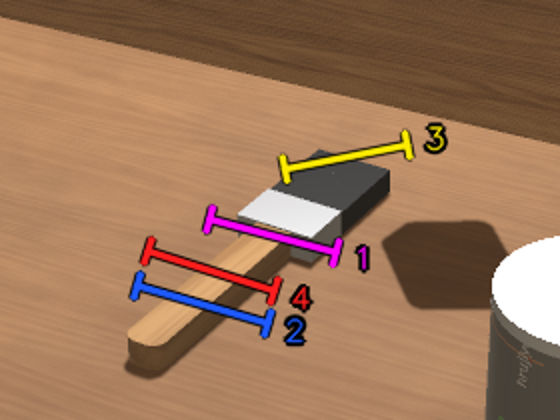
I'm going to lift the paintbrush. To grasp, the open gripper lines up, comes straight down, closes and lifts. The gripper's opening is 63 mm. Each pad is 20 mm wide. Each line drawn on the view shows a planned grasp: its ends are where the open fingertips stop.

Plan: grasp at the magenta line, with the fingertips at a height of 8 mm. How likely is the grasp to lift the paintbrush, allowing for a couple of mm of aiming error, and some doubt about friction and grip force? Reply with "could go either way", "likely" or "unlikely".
likely
